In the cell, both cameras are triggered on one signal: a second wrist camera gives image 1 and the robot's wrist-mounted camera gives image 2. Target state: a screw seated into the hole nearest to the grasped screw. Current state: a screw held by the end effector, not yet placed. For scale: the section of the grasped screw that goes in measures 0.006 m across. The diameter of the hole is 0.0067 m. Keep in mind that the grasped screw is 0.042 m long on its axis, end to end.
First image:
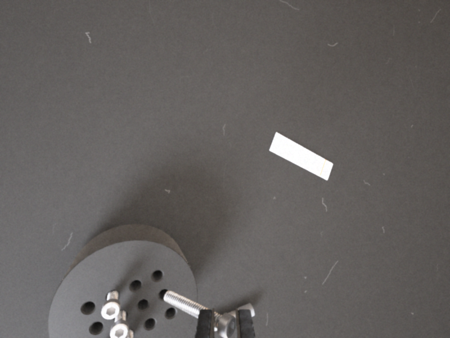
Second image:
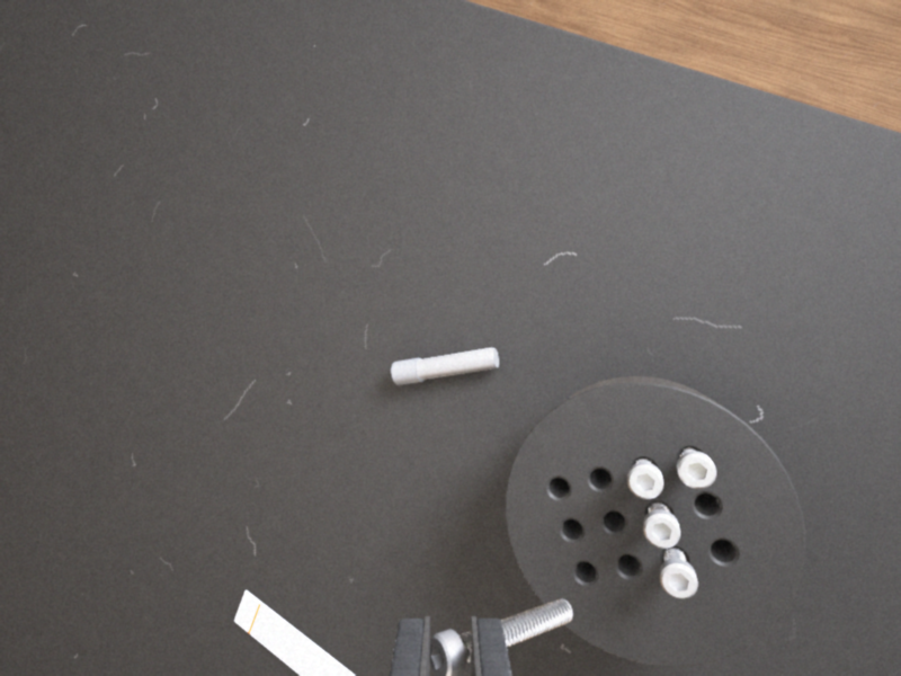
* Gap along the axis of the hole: 25.7 mm
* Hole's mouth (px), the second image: [585, 573]
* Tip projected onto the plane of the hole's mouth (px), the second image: [575, 570]
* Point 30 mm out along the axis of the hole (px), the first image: [163, 300]
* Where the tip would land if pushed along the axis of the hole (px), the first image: [162, 275]

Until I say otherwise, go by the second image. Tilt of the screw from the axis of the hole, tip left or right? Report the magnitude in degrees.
Right, 34°

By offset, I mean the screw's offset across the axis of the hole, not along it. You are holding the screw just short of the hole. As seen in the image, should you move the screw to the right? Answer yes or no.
Yes

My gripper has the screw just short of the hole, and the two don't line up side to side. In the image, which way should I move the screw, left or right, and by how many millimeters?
Right, 3.0 mm
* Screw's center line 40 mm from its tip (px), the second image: [443, 656]
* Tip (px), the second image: [564, 610]
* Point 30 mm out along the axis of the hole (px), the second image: [574, 621]
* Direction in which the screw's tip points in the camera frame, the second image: [0.82, 0.06, 0.57]
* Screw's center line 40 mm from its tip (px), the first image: [228, 326]
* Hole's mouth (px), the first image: [157, 275]
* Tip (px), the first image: [167, 295]

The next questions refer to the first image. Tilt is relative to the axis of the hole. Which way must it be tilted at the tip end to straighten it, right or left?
right

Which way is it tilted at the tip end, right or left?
left
